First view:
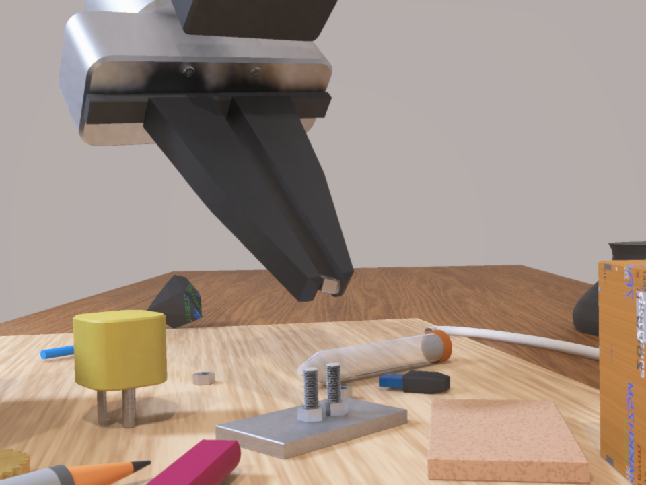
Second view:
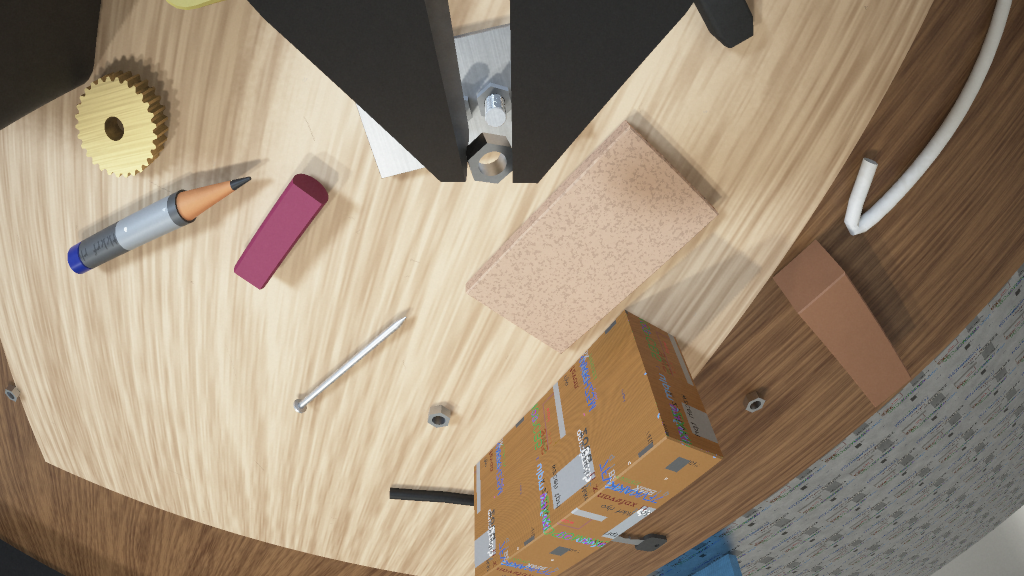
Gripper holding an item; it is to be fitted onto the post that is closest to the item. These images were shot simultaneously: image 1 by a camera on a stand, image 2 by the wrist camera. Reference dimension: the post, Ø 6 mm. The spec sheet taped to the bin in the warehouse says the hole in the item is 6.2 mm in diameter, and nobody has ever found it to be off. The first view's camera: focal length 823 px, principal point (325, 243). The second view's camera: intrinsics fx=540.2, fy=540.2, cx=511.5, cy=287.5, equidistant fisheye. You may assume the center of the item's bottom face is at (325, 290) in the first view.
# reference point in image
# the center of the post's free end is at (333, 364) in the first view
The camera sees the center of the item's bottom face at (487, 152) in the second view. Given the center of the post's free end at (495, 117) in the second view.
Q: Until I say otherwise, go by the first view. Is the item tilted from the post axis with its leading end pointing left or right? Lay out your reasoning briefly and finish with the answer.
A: Leading end at (325, 290)
10 mm back along its center line: (331, 265)
If it were straight, that would be at (324, 264)
The difference has a component of 7.0 px right
At about 2.56 px/mm, that's 7.0 / 2.56 = 2.7 mm
Its rear end leans asin(2.7 / 10) = 16° that way, so its leading end points left
Final answer: left
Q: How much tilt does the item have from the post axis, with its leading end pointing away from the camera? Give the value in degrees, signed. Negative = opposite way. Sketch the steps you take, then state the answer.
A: If it were straight, the item would be seen about 85° from end-on
It's seen about 83° from end-on
Its rear end leans 85 - 83 = 2° closer to the camera, so its leading end points farther from the camera
Final answer: 2
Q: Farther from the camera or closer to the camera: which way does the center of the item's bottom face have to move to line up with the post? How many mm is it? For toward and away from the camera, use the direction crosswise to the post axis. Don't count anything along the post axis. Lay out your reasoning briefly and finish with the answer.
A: The first view: leading end at (325, 290), post at (333, 364)
The second view: leading end at (487, 152), post at (495, 117)
Let g be the gap along the axis, d the offset away from the first view's camera, and s the offset to the right in the first view
s ≈ -2.6 mm
In the first view it looks 28.6 mm out along the axis: 0.98 g + 0.17 d = 28.6
In the second view it looks 7.6 mm out along the axis: 0.3 g - 0.77 d + 0.56 s = 7.6
Solving: g = 29.2 mm, d = -0.4 mm
Final answer: 0.4 mm farther
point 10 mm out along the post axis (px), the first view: (332, 338)
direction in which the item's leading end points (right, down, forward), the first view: [-0.25, 0.96, 0.07]
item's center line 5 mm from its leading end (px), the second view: (492, 163)
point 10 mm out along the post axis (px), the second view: (496, 129)
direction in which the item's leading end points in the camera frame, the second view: [-0.26, -0.70, 0.67]
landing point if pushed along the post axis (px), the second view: (486, 114)
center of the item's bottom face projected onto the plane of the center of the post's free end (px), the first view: (326, 364)
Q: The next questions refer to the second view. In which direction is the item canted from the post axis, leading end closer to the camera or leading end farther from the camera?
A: closer
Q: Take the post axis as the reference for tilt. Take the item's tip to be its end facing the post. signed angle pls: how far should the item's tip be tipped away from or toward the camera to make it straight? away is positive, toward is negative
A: +11°
